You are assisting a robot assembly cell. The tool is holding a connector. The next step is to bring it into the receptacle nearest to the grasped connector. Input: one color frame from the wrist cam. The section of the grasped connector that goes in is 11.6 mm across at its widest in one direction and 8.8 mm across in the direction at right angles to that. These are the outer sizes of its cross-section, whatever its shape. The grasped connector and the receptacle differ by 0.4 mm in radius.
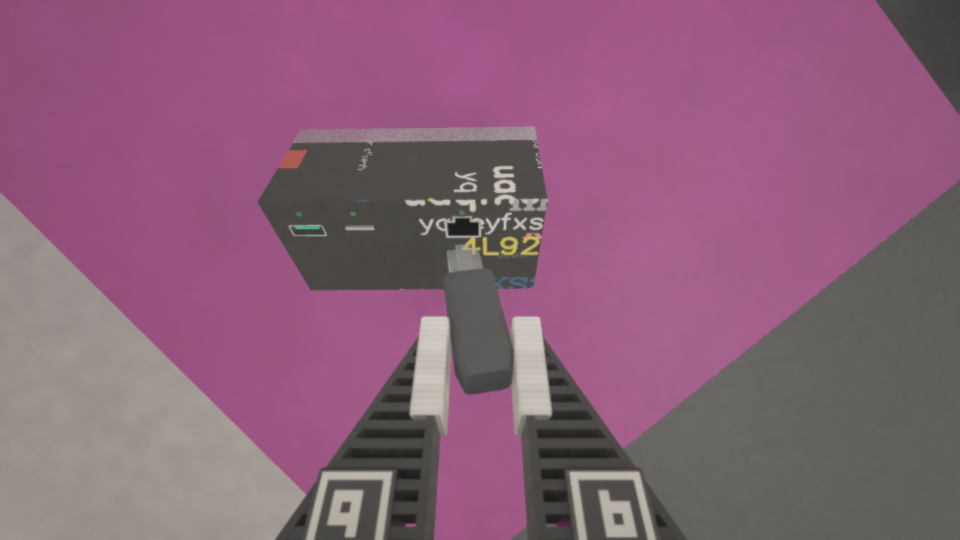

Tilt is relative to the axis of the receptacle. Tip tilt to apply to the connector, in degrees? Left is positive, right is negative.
-9°
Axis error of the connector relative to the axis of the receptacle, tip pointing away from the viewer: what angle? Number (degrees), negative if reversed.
7
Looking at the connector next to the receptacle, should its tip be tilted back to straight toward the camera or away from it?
Its tip should be tilted back toward the camera.
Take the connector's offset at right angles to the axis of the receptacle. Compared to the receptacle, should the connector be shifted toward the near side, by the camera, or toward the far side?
Toward the near side, 2.8 mm.
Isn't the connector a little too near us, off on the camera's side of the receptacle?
No
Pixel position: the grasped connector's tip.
(462, 255)
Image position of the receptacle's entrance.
(463, 229)
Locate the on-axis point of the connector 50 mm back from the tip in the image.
(485, 371)
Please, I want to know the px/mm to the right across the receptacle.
2.6
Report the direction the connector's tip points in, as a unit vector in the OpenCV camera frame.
[-0.16, -0.68, 0.72]
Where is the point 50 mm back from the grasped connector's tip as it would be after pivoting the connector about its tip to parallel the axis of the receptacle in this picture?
(457, 382)
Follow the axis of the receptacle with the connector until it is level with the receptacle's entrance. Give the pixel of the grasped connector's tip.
(463, 234)
